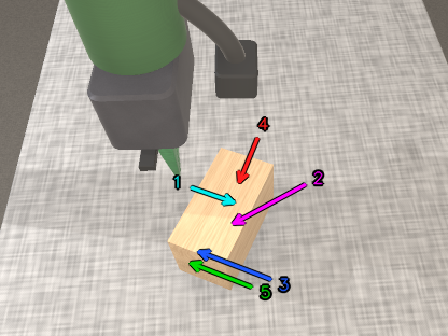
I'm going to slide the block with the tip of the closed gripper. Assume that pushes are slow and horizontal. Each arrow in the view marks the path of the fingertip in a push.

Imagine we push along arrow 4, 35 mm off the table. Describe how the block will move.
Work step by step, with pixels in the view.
The push goes from [257, 138] to [239, 181].
In the view, it goes mostly down.
The center of mass is at [225, 218].
The push's line passes through the center of mass.
Pushing down, through the center of mass, slides it with almost no turn.
Answer: It slides along with almost no turn.
